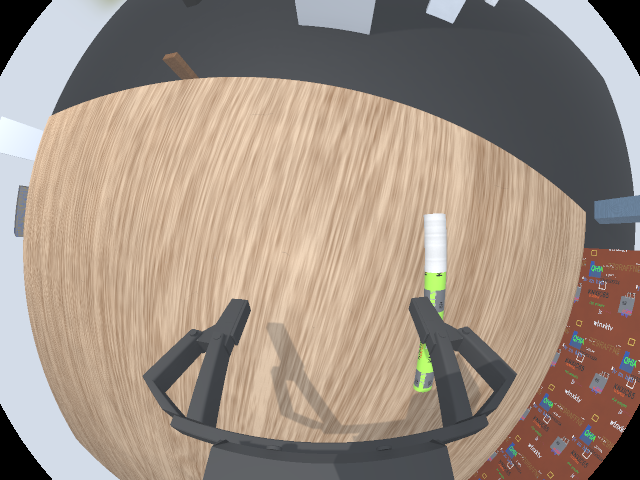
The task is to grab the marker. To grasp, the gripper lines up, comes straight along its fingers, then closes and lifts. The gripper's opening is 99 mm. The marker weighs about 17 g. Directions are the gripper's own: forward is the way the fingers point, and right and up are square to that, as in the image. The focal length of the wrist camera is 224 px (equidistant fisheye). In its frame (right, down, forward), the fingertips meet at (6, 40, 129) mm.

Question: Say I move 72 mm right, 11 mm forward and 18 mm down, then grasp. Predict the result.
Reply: It's held firmly, and lifts cleanly.

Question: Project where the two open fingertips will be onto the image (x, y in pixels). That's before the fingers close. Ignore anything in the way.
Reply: (362, 315) and (480, 302)
